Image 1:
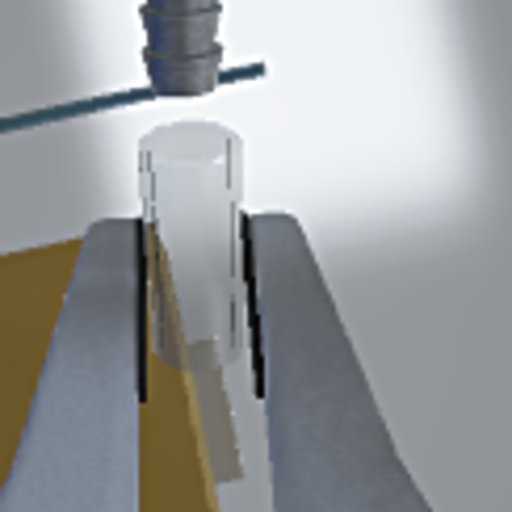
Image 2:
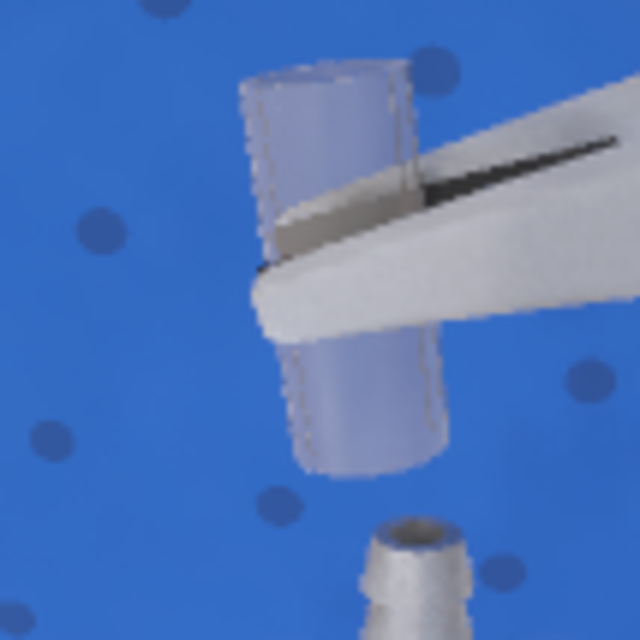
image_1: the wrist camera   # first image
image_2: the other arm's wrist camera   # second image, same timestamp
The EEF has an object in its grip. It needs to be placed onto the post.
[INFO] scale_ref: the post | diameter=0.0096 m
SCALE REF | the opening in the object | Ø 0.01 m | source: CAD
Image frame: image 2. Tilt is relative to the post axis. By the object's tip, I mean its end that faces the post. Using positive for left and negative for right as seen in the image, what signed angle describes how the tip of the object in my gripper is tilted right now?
-6°
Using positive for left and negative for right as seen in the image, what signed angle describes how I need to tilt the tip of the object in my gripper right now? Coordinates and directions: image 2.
6°
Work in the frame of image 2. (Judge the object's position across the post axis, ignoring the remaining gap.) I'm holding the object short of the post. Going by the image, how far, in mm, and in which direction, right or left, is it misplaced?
3.7 mm, left
